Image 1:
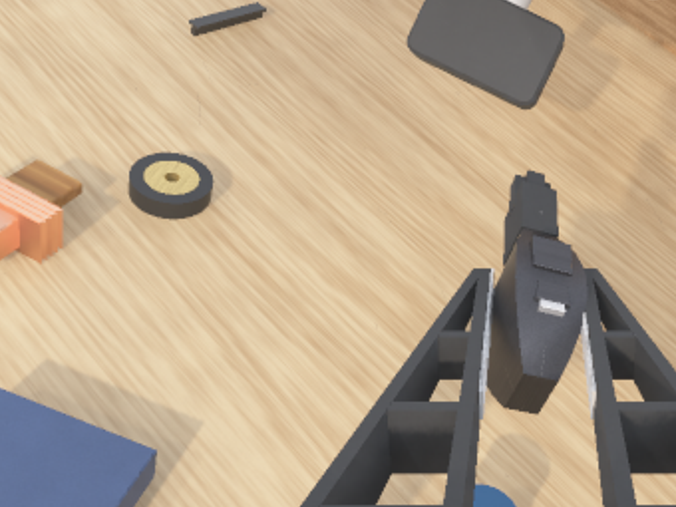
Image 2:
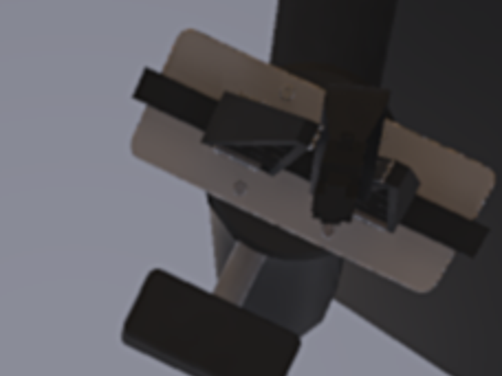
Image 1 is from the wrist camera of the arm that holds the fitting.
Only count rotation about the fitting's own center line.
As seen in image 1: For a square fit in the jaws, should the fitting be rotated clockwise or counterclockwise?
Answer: counterclockwise
